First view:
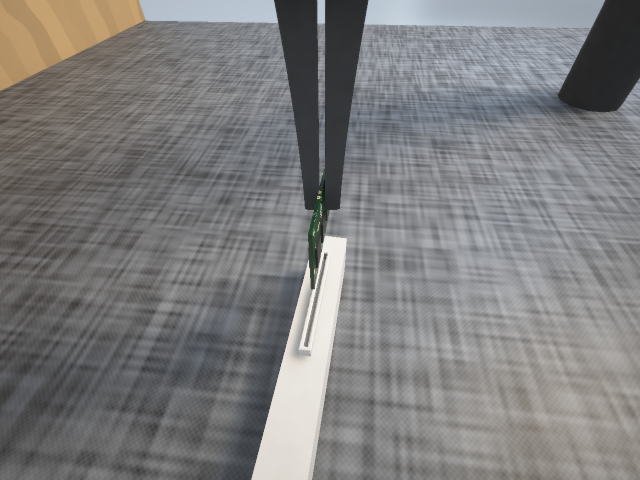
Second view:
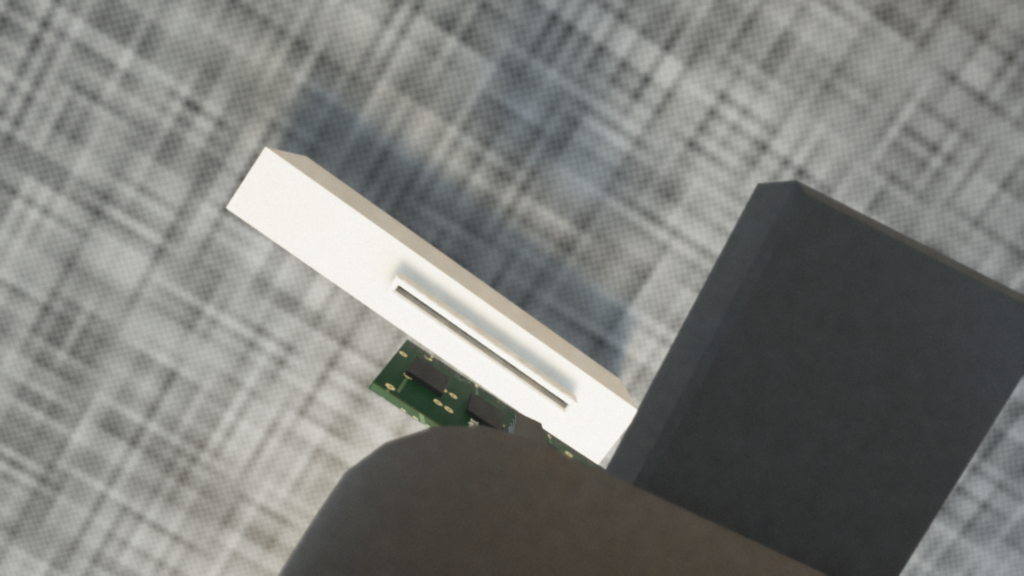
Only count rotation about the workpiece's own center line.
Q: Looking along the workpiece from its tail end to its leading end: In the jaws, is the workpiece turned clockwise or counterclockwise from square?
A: Clockwise

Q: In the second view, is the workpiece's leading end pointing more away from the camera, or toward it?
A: Away
